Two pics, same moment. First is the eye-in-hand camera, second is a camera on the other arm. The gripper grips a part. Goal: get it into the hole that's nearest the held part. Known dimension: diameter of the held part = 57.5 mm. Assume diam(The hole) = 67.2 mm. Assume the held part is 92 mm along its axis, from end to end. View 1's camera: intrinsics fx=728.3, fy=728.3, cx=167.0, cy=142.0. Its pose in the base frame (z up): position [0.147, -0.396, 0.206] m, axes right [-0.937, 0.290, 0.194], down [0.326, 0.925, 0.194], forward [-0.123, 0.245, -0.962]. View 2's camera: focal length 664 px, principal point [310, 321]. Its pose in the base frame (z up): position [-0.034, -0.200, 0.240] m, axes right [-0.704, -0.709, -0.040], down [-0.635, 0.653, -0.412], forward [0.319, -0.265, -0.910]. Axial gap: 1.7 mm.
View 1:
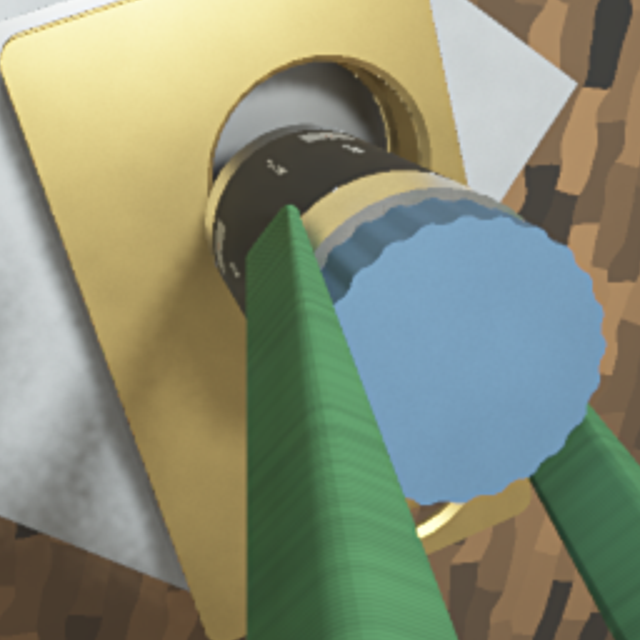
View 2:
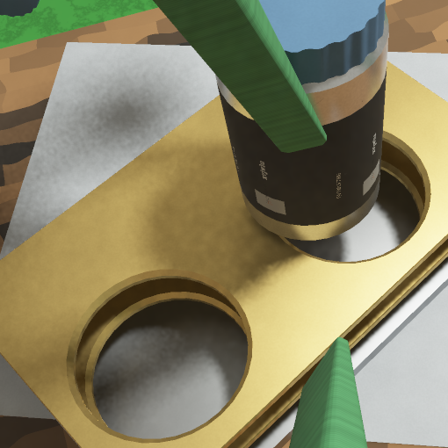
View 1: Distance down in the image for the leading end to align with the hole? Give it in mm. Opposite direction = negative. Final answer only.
-12.7

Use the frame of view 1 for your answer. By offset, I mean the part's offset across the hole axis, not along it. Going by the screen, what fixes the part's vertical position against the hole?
Bring it higher

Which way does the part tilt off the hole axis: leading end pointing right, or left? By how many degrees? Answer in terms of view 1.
Right, 3°

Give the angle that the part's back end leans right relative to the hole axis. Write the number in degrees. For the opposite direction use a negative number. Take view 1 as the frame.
-3

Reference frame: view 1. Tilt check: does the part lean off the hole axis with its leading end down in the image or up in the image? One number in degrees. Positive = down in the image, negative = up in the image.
1

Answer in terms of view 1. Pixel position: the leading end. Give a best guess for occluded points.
[298, 217]

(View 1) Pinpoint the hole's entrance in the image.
[322, 174]

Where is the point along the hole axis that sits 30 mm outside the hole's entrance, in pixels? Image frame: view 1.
[368, 201]

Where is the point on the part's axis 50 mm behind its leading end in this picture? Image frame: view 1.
[366, 278]

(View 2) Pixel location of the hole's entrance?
[345, 189]

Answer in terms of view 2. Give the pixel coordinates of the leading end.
[310, 186]

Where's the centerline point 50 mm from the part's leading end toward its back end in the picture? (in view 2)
[303, 95]

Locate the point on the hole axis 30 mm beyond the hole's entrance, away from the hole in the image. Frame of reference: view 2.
[346, 143]

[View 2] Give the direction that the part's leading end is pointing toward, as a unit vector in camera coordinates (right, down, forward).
[0.05, 0.46, 0.88]

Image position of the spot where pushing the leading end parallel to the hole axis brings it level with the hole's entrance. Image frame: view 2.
[310, 188]

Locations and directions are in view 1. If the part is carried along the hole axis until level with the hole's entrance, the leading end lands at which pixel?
[296, 216]

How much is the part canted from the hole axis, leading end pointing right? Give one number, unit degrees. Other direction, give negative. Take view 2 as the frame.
1

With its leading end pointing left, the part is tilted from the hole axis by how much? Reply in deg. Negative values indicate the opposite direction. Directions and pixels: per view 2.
-1
